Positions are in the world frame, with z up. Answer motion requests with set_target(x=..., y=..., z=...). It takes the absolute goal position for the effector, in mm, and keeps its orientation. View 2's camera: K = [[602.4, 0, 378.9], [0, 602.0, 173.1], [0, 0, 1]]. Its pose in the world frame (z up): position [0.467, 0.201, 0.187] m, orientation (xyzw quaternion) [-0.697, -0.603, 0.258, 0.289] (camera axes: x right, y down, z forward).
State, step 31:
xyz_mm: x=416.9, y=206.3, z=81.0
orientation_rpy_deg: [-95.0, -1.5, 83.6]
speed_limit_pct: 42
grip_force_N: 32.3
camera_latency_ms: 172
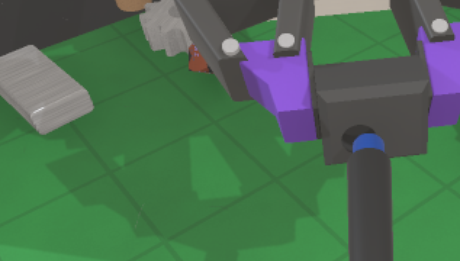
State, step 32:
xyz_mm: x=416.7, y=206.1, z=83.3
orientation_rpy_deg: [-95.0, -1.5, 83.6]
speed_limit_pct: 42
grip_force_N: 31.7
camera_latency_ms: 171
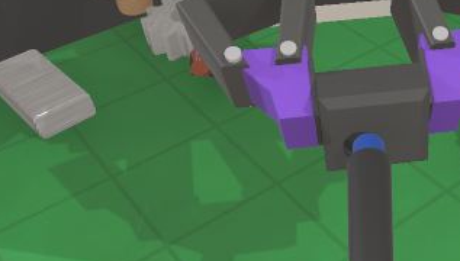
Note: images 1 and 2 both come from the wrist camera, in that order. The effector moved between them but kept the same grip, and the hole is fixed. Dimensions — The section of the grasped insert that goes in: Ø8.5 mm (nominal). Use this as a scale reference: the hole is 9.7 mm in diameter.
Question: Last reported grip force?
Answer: 31.7 N
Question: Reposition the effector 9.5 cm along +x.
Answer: set_target(x=511.7, y=206.1, z=83.3)
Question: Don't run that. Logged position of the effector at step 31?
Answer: x=416.9, y=206.3, z=81.0
